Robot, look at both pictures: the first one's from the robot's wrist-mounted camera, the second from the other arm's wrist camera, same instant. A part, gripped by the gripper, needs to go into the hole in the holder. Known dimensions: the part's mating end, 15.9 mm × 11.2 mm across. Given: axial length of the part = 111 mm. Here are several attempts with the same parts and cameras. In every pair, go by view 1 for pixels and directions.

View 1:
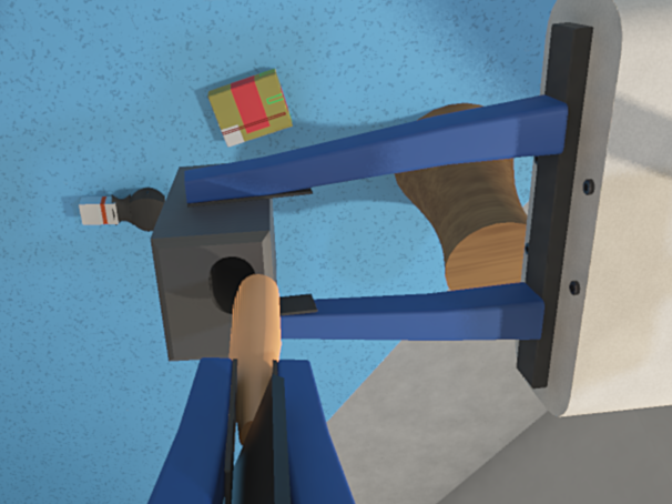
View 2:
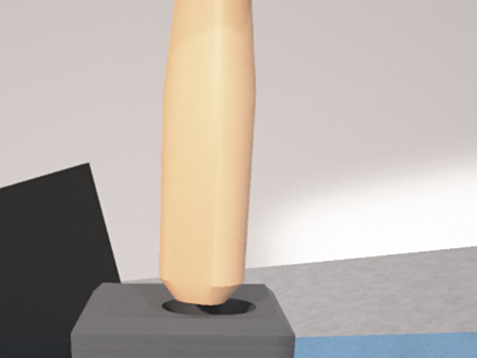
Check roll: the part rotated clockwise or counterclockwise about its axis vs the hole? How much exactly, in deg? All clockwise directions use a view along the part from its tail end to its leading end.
clockwise, 23 deg

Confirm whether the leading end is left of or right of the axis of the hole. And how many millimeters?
right, 6.8 mm

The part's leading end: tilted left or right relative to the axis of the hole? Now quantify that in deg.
0 deg
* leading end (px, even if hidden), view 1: (255, 294)
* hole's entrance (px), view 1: (233, 285)
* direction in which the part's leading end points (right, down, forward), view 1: [0.04, -0.45, 0.89]

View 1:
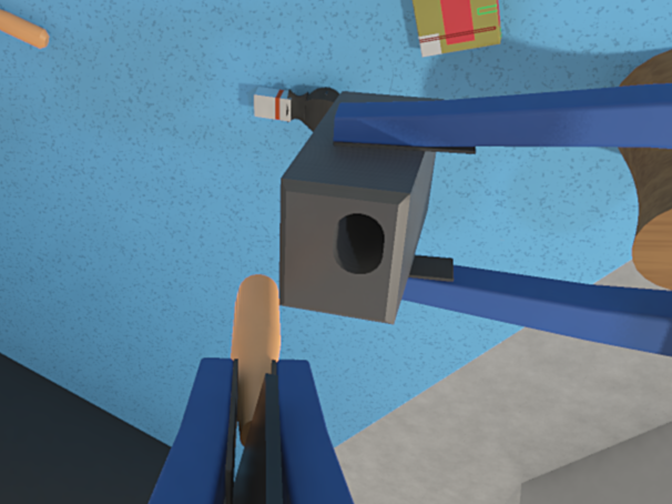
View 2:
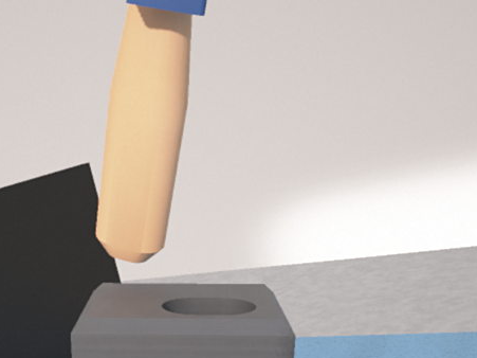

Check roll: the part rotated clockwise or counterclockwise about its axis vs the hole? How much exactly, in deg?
clockwise, 13 deg

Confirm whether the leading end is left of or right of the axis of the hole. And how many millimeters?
left, 18.8 mm

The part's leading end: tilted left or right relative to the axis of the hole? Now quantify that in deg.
left, 13 deg
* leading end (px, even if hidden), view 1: (256, 294)
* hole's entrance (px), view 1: (358, 244)
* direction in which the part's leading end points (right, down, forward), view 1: [0.04, -0.45, 0.89]

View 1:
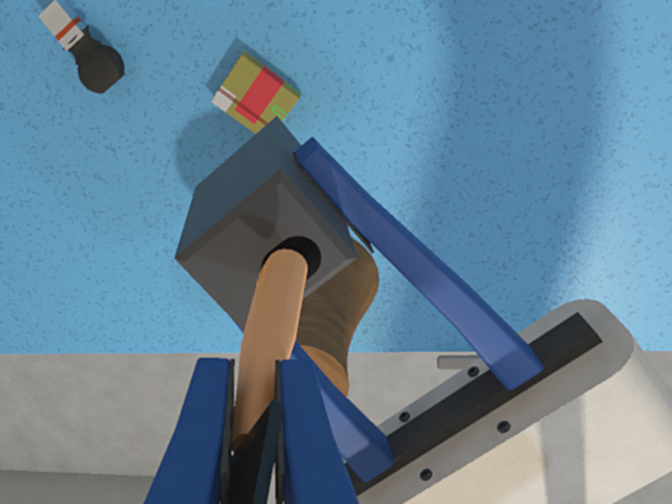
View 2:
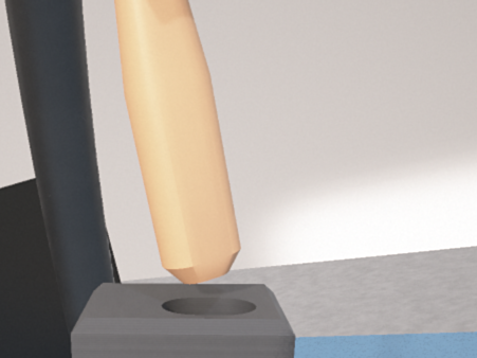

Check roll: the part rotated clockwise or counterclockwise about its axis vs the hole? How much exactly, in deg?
counterclockwise, 22 deg

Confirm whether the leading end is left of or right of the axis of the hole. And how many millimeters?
left, 1.9 mm

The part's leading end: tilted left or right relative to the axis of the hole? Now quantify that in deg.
right, 9 deg
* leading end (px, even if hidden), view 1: (284, 266)
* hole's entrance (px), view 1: (291, 263)
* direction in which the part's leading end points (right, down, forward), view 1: [0.17, -0.59, 0.79]

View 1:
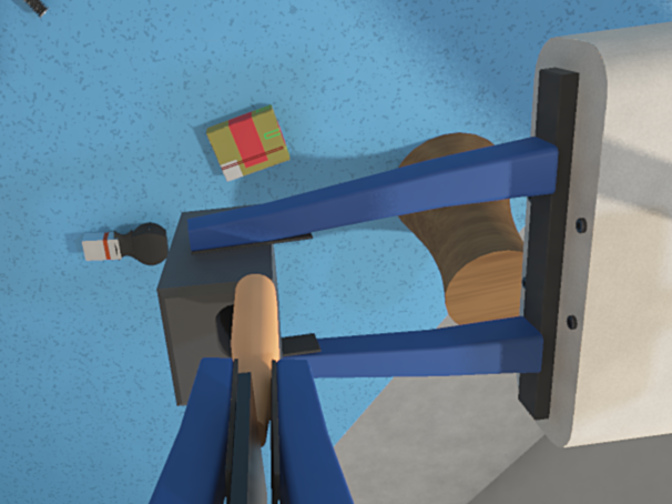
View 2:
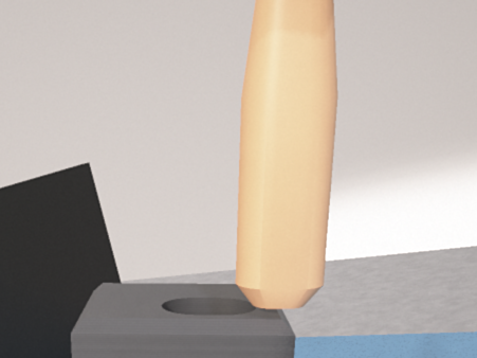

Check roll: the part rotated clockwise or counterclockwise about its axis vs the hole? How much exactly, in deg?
counterclockwise, 1 deg

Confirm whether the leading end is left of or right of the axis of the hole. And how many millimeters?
right, 4.9 mm

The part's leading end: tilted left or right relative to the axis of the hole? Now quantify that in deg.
0 deg
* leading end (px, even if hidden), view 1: (256, 294)
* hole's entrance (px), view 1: (238, 332)
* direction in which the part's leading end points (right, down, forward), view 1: [0.04, -0.45, 0.89]

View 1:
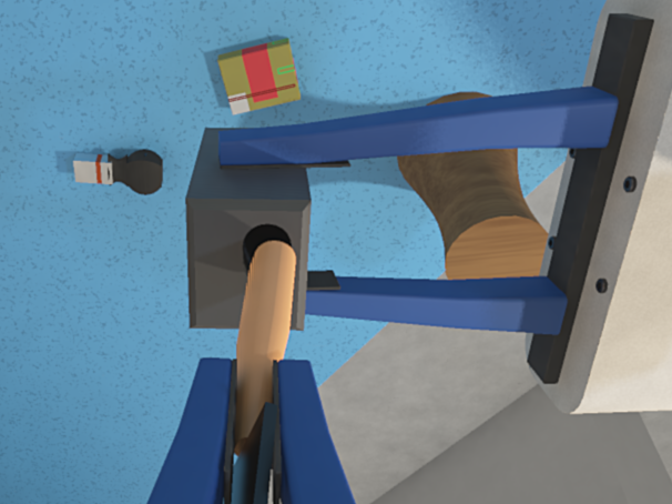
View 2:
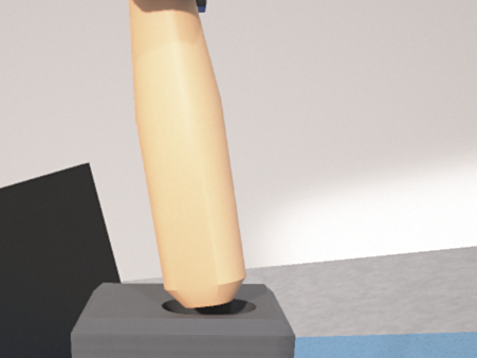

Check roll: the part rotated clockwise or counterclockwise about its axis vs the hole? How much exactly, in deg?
clockwise, 18 deg

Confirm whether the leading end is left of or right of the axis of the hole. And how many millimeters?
right, 1.8 mm

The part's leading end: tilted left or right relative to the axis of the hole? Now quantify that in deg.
right, 5 deg
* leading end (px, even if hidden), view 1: (273, 257)
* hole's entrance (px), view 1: (266, 254)
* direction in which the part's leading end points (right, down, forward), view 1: [0.12, -0.64, 0.76]

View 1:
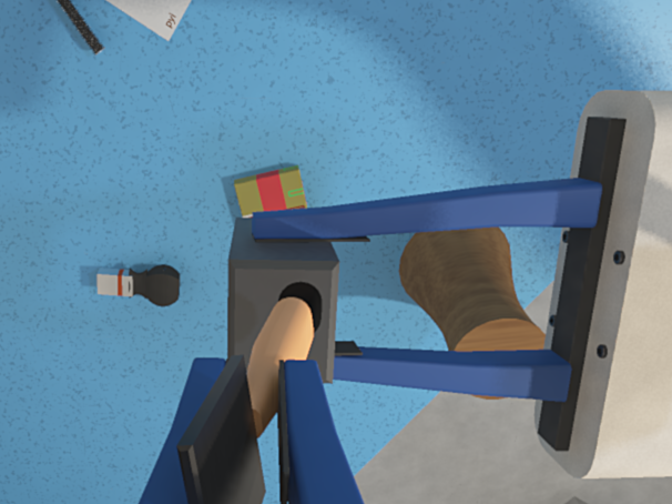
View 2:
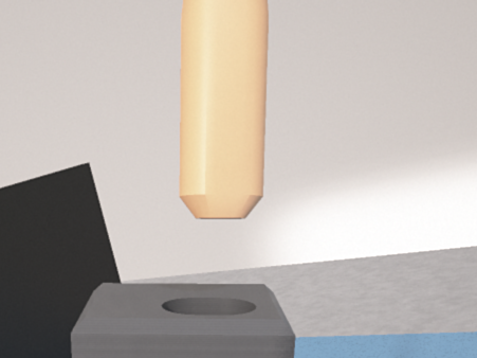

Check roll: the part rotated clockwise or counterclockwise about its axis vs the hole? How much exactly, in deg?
counterclockwise, 10 deg

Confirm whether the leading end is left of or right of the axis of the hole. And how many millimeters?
left, 2.0 mm

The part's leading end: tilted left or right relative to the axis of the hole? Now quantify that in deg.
right, 10 deg
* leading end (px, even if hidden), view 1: (294, 320)
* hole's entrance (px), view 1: (299, 310)
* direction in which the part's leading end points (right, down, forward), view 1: [0.21, -0.31, 0.93]
